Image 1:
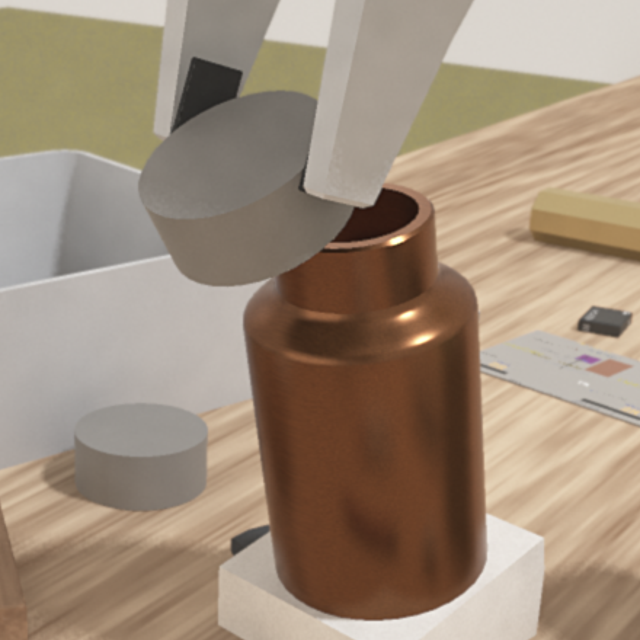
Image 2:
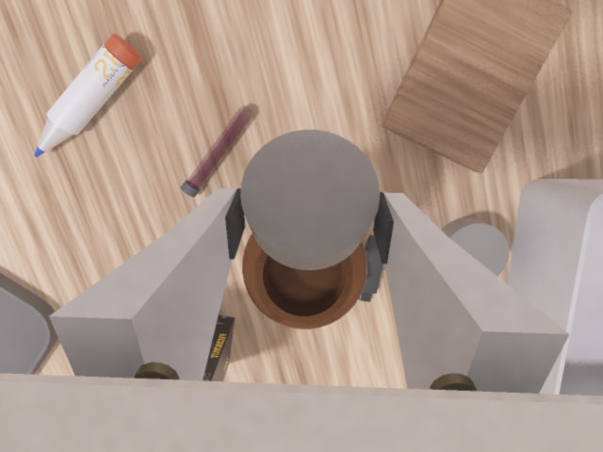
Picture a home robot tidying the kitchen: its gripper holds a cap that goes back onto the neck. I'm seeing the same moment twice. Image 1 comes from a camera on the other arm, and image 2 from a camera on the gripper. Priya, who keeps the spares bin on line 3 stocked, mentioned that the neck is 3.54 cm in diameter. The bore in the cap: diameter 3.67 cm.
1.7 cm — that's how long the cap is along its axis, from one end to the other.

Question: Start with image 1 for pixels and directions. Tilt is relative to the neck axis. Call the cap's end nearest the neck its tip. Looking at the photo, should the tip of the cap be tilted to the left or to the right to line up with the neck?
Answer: To the left.
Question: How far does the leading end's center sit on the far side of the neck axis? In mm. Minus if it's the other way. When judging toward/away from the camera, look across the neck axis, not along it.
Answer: -13.2
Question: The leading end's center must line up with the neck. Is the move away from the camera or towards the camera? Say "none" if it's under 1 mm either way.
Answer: Away
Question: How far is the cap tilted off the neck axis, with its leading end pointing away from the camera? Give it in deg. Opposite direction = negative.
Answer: 11.3
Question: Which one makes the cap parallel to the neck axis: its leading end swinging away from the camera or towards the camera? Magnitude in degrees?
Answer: Towards, 11.3°
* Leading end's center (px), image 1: [263, 221]
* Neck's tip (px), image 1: [350, 213]
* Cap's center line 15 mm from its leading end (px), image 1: [236, 162]
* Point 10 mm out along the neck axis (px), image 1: [346, 169]
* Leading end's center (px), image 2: [308, 210]
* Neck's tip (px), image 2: [304, 275]
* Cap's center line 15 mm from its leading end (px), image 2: [309, 193]
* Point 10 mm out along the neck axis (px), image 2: [303, 279]
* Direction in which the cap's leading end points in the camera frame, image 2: [0.00, 0.30, 0.95]
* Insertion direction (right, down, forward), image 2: [0.01, -0.02, 1.00]
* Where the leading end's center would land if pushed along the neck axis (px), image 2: [308, 211]
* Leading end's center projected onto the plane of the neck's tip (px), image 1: [266, 249]
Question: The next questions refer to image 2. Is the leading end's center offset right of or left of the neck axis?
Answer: Right
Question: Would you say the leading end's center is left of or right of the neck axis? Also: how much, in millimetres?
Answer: Right, 1.6 mm
